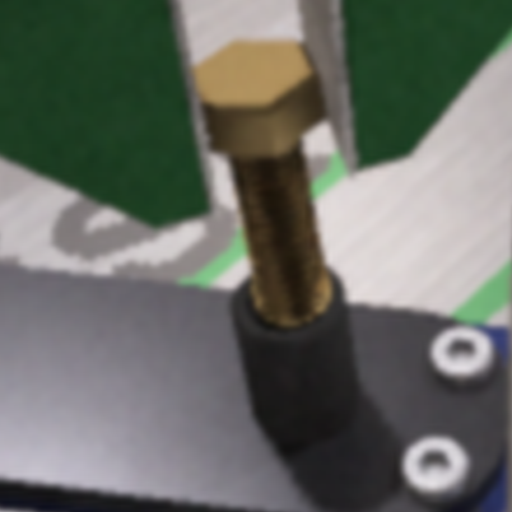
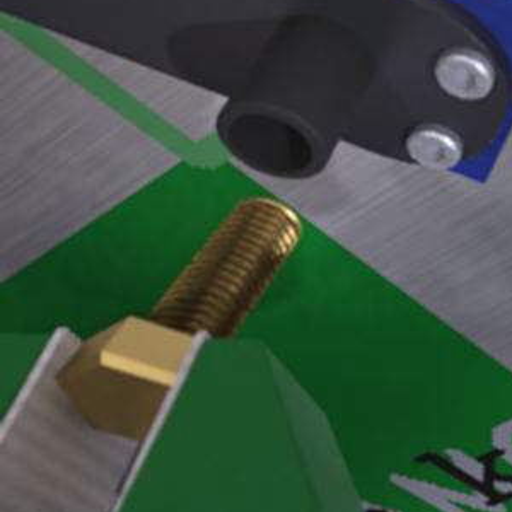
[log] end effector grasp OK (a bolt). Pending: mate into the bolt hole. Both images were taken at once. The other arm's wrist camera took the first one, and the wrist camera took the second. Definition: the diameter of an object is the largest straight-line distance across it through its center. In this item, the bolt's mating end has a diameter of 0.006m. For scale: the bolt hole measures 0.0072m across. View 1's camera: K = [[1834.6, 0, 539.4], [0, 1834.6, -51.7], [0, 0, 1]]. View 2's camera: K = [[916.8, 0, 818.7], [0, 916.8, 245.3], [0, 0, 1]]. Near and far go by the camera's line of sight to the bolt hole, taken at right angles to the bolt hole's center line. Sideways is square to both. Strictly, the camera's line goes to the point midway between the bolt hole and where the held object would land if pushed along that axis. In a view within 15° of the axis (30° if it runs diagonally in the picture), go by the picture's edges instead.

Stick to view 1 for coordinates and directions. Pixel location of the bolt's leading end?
(294, 299)
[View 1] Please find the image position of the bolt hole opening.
(287, 297)
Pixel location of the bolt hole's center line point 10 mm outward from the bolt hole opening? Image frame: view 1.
(273, 216)
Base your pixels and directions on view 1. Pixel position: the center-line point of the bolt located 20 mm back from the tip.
(255, 97)
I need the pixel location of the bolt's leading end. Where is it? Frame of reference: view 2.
(269, 221)
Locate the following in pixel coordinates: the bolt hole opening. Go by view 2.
(271, 144)
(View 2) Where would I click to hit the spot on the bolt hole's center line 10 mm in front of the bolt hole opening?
(224, 222)
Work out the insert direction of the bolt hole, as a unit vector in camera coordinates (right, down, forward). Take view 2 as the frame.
[0.00, -0.74, 0.67]
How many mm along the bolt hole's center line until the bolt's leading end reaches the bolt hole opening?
5 mm
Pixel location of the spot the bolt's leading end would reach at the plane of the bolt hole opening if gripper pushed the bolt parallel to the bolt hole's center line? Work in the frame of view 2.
(290, 182)
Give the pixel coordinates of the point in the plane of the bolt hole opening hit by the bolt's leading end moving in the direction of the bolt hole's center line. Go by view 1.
(301, 341)
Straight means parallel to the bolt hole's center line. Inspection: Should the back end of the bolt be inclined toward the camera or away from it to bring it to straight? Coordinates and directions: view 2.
The back end should be inclined 7° away from the camera.
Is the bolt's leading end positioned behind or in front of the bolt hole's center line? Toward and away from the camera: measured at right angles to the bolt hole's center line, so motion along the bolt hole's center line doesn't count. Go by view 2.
Behind
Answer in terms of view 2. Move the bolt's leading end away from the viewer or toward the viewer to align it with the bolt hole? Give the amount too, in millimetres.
Toward, 4 mm
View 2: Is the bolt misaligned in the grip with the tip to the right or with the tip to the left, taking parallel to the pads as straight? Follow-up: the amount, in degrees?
0 deg
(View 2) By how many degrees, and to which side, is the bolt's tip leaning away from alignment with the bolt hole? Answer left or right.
5 degrees, right
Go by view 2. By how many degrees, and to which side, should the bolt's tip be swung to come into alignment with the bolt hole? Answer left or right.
5 degrees, left
